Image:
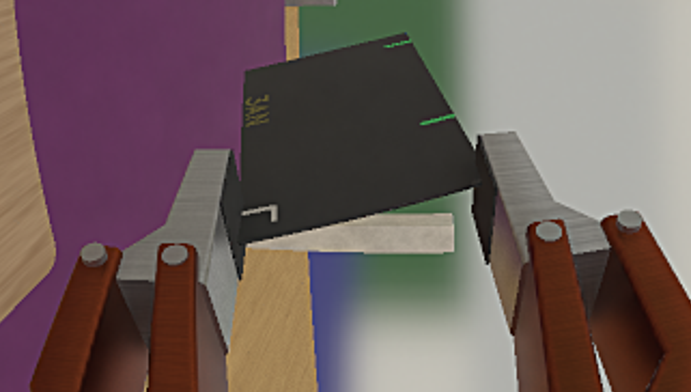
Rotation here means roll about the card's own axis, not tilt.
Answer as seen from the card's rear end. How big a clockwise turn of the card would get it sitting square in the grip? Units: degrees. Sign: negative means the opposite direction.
9
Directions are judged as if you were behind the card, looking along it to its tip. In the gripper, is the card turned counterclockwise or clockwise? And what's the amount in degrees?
Counterclockwise, 9 deg
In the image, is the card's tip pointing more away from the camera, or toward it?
Away
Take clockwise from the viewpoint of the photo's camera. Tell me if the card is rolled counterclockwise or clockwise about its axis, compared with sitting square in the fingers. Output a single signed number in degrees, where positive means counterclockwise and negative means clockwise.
9
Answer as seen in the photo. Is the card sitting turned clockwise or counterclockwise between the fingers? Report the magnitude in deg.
Counterclockwise, 9 deg
